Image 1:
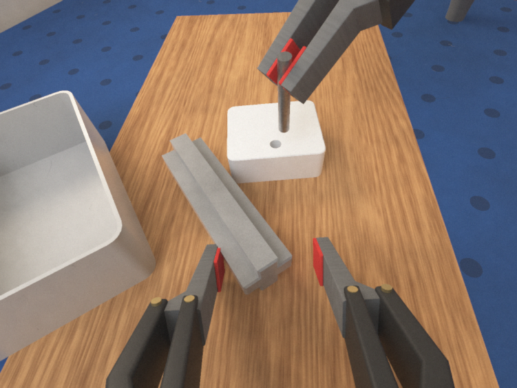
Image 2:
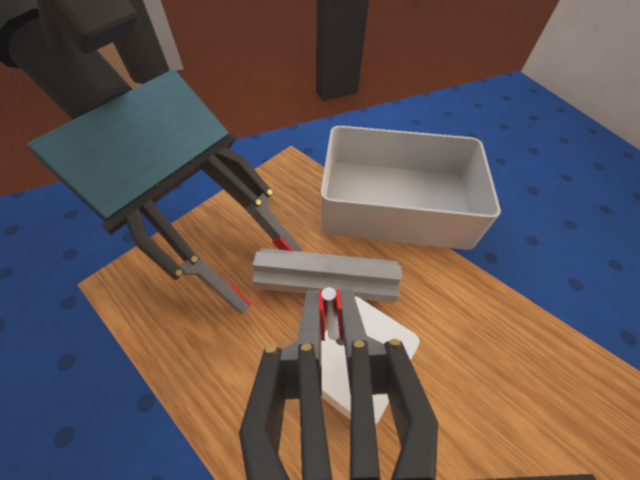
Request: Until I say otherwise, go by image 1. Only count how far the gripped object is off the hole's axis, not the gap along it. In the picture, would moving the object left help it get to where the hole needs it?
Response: Yes

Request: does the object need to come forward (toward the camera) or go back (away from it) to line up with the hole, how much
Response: back, 3.6 mm

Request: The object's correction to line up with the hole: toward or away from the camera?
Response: Away

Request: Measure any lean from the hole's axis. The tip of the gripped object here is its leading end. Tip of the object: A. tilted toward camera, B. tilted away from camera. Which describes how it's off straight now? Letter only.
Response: B

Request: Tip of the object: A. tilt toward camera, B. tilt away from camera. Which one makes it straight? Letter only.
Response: A
